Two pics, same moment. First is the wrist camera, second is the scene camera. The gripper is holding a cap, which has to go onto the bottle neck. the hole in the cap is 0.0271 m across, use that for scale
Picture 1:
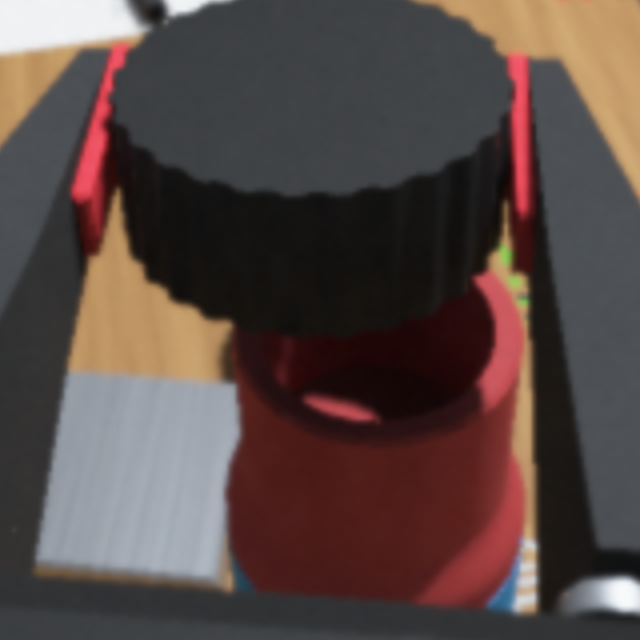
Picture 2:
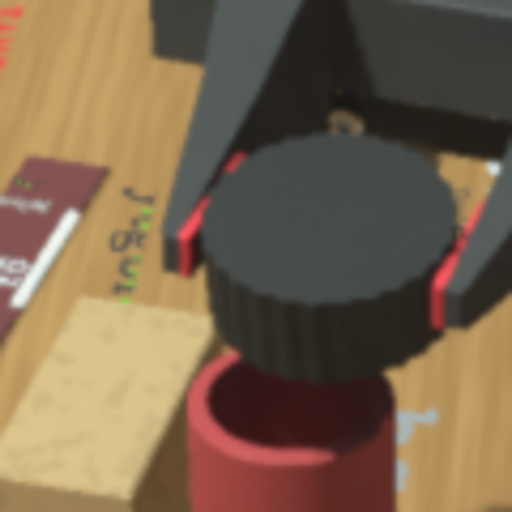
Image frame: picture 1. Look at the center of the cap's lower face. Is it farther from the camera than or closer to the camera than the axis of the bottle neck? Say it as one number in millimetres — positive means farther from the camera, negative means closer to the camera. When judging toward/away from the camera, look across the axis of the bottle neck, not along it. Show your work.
Picture 1: lower end at (311, 212), bottle neck at (375, 325)
Picture 2: lower end at (334, 295), bottle neck at (291, 397)
Let g be the gap along the axis, d the offset away from picture 1's camera, and s the offset to the right in picture 1
s ≈ -5.5 mm
In picture 1 it looks 9.2 mm out along the axis: 0.66 g + 0.75 d + 0.02 s = 9.2
In picture 2 it looks 12.5 mm out along the axis: 0.8 g - 0.57 d + 0.19 s = 12.5
Solving: g = 15.8 mm, d = -1.5 mm
=> -1.5

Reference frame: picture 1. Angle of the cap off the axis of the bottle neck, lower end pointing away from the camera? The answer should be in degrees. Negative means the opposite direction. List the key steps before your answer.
If it were straight, the cap would be seen about 46° from end-on
It's seen about 53° from end-on
Its top leans 53 - 46 = 7° farther from the camera, so its lower end points closer to the camera
=> -7
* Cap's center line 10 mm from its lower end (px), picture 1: (310, 111)
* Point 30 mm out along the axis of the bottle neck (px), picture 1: (379, 67)
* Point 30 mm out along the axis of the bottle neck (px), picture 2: (286, 201)
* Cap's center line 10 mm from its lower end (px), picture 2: (330, 235)
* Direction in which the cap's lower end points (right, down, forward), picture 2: [0.03, 0.75, 0.66]
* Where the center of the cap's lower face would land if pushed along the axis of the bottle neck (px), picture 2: (336, 397)
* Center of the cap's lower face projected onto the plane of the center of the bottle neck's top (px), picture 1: (315, 337)
